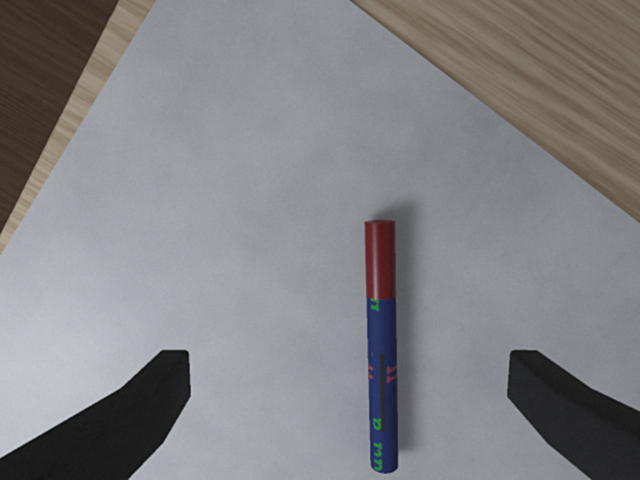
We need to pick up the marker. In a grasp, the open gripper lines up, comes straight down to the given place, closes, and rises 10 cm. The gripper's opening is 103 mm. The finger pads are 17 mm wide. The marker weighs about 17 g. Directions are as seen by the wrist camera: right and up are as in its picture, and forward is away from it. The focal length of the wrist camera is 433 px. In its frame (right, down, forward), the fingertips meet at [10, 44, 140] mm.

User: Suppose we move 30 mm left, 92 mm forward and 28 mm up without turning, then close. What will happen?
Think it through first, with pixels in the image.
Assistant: Open fingertips: [186, 268] and [377, 269]
Their height above the table: 7 mm
Way in: a finger hits the marker at [382, 256].
Answer: A finger hits the marker on the way in.
